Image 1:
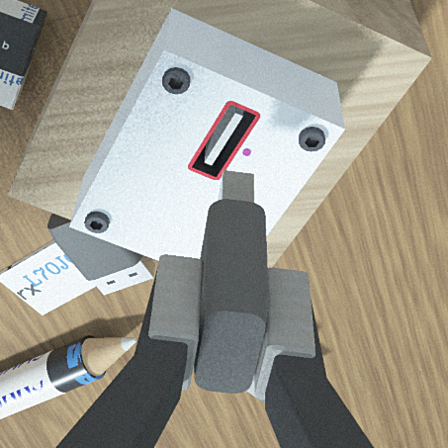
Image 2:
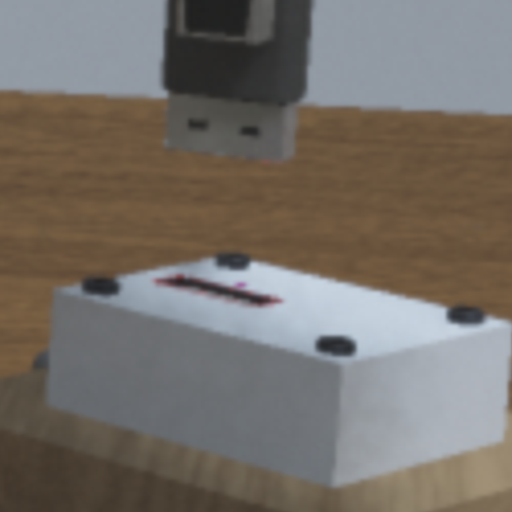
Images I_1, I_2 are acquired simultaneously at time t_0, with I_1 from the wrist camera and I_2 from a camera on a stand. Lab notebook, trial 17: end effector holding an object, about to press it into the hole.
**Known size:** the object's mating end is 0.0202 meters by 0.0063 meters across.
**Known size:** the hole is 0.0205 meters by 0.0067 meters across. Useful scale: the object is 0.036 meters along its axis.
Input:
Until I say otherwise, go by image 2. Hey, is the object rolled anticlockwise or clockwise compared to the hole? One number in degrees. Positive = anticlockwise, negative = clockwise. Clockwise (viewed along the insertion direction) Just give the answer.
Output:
19

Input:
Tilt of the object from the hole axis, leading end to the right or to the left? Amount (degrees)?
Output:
0°

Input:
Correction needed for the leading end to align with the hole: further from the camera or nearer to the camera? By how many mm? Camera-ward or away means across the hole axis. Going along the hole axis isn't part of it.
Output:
2.4 mm nearer

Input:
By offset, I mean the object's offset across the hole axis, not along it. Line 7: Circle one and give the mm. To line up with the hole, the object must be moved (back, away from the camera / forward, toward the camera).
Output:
Forward, toward the camera, 2.4 mm
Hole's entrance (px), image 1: (223, 141)
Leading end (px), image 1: (231, 208)
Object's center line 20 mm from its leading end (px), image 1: (230, 282)
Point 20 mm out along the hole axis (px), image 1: (220, 200)
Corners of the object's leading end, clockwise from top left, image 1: (222, 169), (254, 172), (239, 245), (210, 242)
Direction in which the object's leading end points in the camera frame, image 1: [0.04, -0.53, 0.85]
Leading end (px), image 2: (228, 153)
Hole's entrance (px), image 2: (217, 291)
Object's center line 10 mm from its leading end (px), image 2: (233, 92)
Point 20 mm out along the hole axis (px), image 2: (225, 171)
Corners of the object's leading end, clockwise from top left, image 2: (163, 148), (177, 143), (293, 158), (281, 163)
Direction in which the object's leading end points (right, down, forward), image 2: [-0.04, 0.98, 0.19]
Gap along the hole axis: 22.6 mm
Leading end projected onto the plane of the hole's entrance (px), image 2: (219, 288)
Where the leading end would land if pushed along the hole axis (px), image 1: (233, 141)

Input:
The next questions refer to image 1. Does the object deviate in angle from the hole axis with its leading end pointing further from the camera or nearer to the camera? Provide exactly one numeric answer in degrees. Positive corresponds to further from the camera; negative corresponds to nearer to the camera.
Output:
0
